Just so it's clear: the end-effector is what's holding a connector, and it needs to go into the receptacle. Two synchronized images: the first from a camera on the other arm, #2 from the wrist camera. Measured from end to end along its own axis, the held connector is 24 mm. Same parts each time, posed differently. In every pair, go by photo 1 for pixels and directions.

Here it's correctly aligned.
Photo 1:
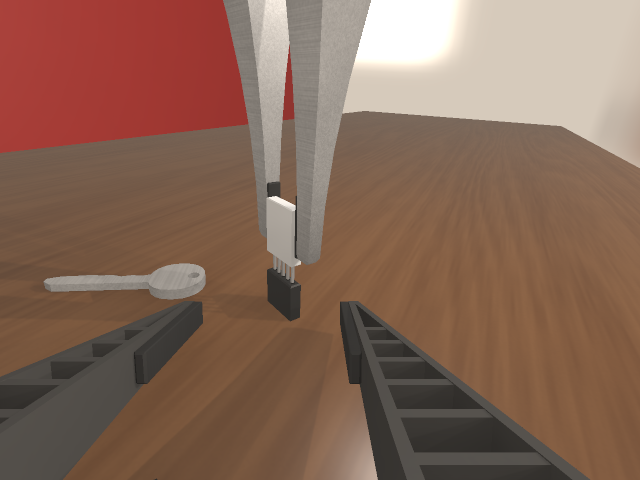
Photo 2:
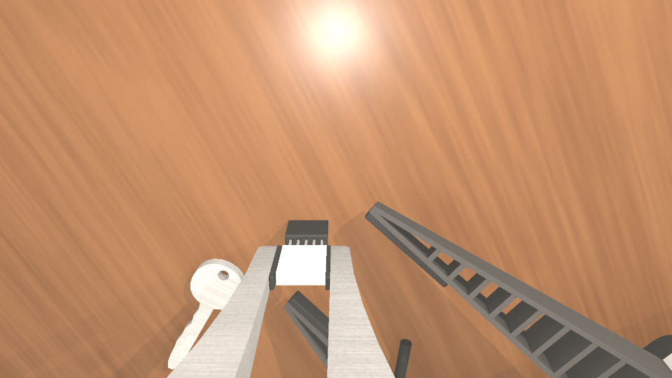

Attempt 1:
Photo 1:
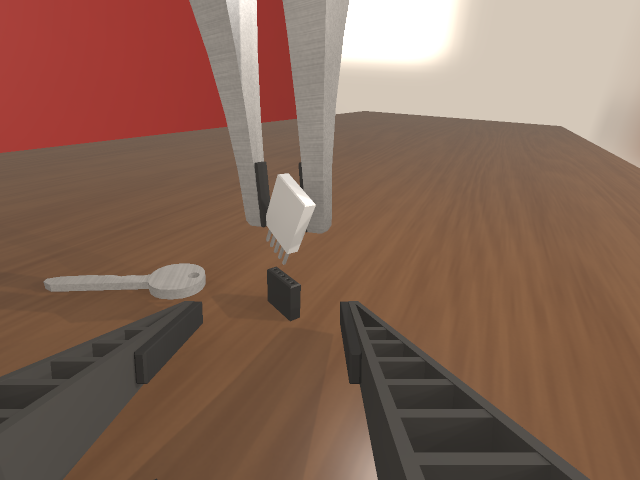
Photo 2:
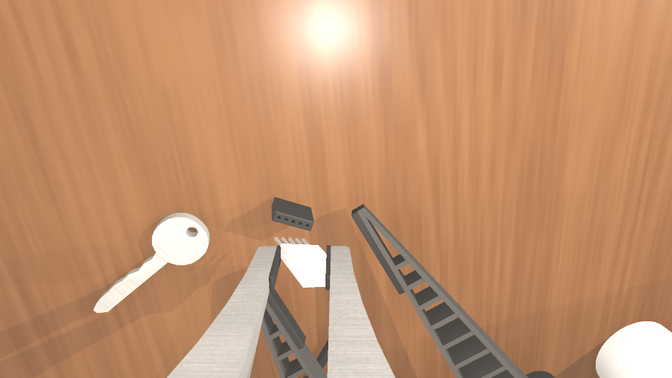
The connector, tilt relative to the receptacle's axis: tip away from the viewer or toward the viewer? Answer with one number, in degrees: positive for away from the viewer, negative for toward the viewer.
19

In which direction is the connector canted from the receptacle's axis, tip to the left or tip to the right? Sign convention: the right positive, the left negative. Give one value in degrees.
-14

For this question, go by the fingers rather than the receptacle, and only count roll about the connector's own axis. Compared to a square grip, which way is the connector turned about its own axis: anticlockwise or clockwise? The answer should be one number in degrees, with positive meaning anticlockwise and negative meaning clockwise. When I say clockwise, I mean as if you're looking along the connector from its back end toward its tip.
-23
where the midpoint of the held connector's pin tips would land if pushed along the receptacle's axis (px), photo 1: (275,276)
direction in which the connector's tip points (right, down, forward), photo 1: [-0.31, 0.71, 0.63]
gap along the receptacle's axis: 8.5 mm
